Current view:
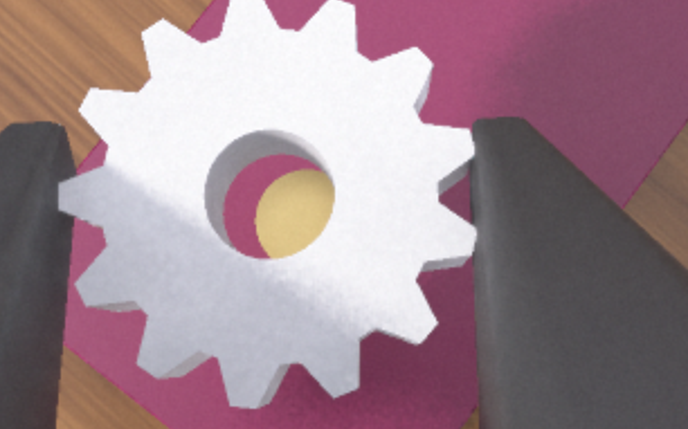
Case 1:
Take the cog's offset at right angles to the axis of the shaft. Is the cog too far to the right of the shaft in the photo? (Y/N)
N

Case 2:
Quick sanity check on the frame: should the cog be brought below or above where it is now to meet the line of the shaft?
Below

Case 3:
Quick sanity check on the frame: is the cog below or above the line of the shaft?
Above
